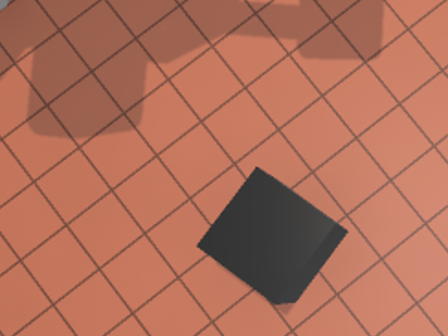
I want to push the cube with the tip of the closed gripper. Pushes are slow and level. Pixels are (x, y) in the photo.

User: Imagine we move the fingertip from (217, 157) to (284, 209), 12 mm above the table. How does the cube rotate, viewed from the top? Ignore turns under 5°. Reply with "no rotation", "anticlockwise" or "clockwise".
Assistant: clockwise
